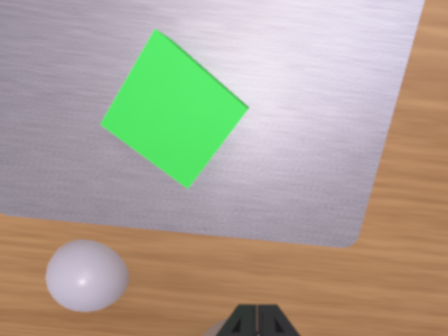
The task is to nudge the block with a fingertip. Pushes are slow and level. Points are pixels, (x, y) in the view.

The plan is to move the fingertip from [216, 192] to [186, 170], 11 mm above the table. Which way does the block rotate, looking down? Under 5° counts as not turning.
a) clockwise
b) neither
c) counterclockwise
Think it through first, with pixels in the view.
In the view, it goes mostly left.
The center of mass is at [179, 115].
The push's line passes below the center of mass.
Pushing left, below the center of mass, turns it clockwise.
Answer: a
